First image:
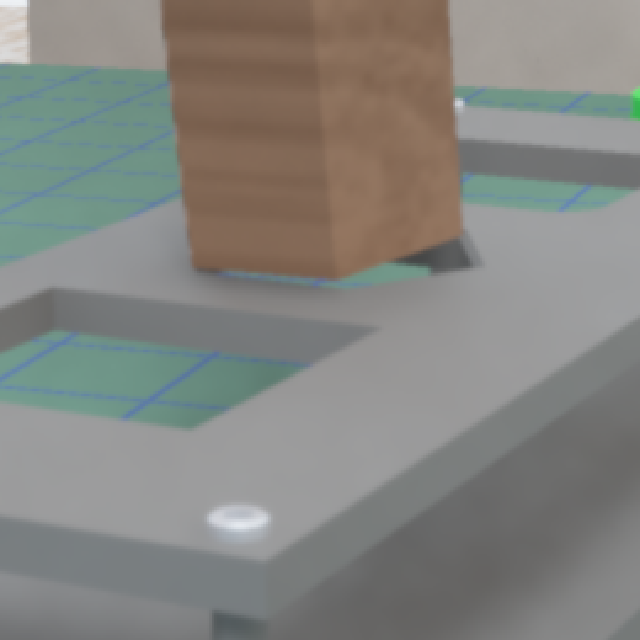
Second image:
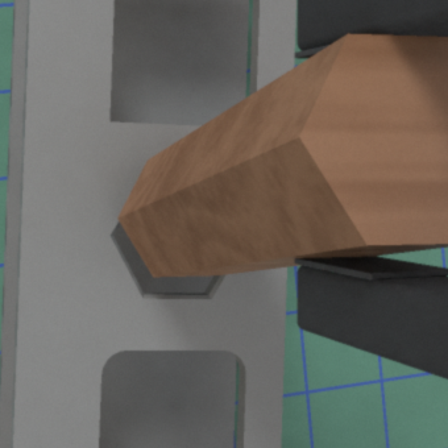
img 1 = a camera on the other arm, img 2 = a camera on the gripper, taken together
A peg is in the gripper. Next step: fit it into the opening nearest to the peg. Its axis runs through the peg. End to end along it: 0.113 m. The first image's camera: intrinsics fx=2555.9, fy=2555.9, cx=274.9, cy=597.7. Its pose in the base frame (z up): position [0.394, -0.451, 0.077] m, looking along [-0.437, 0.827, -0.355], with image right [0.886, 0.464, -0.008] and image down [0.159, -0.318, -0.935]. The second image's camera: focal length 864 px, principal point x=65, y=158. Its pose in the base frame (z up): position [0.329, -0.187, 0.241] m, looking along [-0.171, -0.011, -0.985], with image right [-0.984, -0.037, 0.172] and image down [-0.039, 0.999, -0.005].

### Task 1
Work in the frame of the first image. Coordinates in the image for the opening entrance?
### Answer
x=335, y=249

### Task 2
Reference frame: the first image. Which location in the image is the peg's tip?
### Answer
x=320, y=223

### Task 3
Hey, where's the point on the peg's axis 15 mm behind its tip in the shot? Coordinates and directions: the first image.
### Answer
x=309, y=106

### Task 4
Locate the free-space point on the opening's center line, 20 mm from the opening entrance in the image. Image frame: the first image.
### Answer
x=335, y=89

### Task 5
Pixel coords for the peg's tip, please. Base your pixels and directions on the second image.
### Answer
x=182, y=217

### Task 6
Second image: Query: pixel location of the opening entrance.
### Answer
x=179, y=237

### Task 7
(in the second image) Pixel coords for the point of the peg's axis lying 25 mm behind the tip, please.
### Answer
x=214, y=206

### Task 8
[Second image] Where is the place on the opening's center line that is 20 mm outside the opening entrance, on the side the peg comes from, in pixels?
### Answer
x=202, y=243

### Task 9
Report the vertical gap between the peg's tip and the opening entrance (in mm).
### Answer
4.6

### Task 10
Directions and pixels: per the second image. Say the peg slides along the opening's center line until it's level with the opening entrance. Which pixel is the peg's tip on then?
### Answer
x=177, y=216

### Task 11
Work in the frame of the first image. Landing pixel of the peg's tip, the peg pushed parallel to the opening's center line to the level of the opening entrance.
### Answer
x=320, y=260

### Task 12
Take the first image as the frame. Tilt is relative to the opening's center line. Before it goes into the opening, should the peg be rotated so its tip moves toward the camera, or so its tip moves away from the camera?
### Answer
It should be rotated so its tip moves toward the camera.

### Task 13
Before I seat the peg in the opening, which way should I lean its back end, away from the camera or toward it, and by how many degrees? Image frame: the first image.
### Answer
Away from the camera, by 9 degrees.

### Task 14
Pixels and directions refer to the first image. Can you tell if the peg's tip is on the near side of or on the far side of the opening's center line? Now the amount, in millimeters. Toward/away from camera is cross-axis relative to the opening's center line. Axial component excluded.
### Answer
5.6 mm to the near side

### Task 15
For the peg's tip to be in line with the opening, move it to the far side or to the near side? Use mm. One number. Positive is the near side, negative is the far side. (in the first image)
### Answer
-5.6

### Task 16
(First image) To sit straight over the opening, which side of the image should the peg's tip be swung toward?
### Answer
Left

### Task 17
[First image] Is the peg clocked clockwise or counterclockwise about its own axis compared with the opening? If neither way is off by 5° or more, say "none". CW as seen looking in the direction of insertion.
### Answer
none

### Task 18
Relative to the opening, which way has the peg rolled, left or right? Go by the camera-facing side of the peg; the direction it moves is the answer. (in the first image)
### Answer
right
